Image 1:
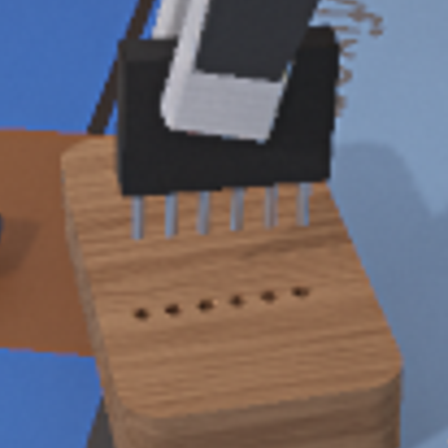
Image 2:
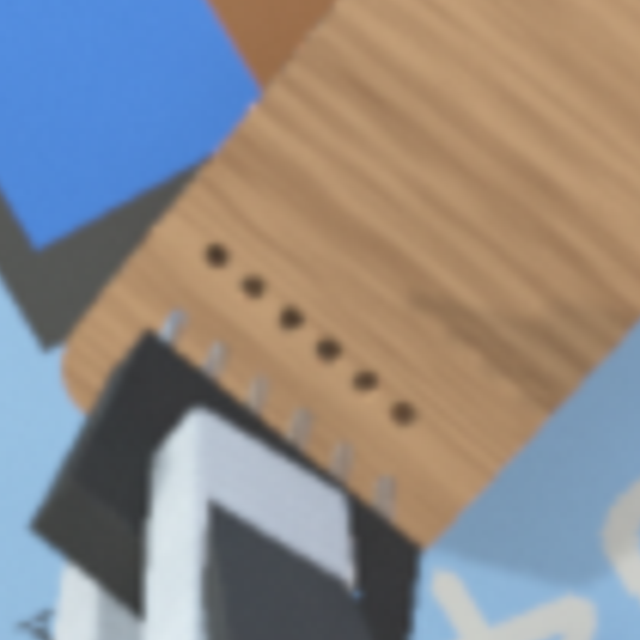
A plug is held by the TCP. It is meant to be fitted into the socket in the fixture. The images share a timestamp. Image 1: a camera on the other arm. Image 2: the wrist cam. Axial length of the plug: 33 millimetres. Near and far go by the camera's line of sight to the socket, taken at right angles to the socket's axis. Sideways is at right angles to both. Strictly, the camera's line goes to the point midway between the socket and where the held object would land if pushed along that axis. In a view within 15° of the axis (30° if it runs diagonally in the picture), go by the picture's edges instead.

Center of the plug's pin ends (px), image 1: [220, 229]
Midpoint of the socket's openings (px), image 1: [222, 302]
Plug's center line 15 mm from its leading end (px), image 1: [224, 147]
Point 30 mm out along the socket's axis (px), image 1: [218, 142]
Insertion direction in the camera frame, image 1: [0.06, 0.82, 0.57]
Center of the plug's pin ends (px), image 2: [282, 401]
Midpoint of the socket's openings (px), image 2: [309, 336]
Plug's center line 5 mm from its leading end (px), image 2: [273, 429]
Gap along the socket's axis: 14.1 mm
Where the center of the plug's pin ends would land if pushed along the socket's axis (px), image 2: [308, 336]
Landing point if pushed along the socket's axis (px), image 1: [222, 302]
